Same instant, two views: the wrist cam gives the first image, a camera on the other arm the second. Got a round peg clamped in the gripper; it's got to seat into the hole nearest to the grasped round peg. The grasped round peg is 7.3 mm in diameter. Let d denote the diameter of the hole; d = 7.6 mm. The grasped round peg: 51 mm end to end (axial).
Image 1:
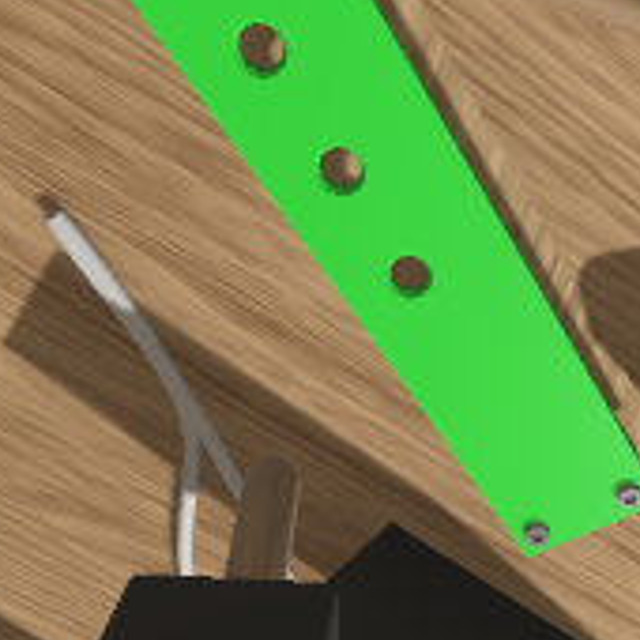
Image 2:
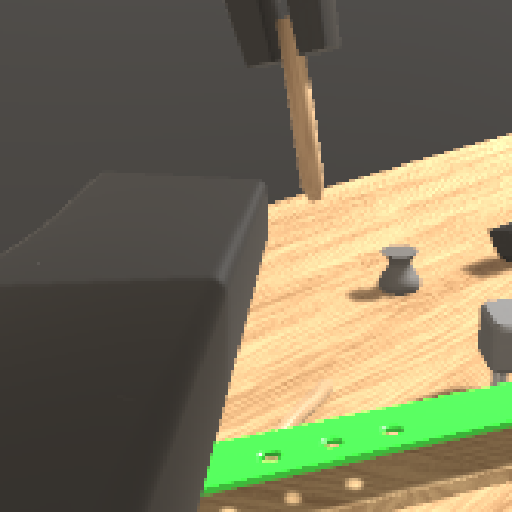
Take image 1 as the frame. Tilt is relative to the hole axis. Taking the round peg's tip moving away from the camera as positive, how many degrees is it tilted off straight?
5°

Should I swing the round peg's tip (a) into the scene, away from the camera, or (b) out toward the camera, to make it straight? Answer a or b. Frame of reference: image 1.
b

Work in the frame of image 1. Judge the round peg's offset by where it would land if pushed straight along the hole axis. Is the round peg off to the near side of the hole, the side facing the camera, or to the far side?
far

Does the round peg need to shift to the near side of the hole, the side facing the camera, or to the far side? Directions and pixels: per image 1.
near
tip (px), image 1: (275, 464)
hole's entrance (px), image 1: (339, 170)
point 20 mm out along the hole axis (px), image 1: (328, 224)
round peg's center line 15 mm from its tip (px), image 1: (263, 530)
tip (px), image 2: (315, 200)
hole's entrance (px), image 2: (332, 442)
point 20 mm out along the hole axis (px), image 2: (327, 390)
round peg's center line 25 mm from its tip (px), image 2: (302, 114)
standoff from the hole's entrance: 84.2 mm
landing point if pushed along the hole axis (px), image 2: (334, 443)
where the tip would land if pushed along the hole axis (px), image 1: (335, 177)
